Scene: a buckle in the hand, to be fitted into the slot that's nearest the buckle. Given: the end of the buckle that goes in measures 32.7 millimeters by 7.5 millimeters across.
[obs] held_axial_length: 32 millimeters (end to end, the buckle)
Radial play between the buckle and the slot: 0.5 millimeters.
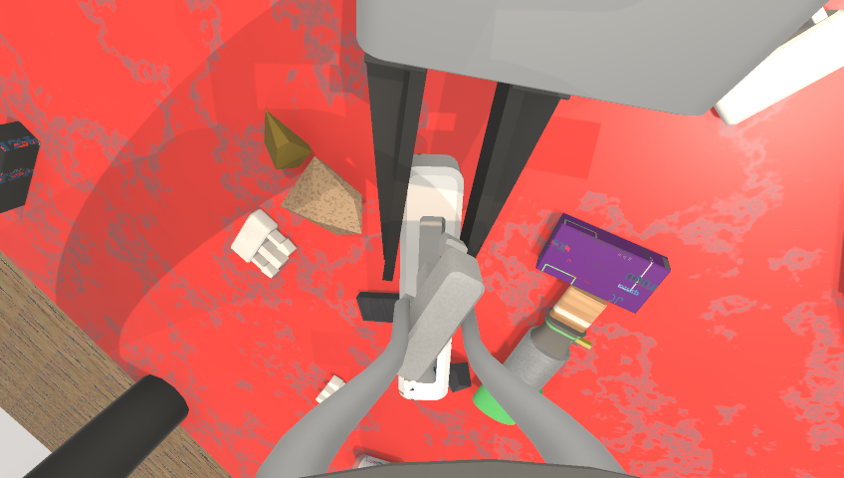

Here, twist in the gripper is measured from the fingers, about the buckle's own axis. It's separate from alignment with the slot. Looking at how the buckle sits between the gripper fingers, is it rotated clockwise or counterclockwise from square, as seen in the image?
Clockwise

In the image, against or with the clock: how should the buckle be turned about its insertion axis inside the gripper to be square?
against the clock

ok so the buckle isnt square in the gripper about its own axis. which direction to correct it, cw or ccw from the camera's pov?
ccw

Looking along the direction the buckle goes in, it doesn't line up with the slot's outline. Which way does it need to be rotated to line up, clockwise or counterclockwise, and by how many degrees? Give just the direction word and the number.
counterclockwise 27
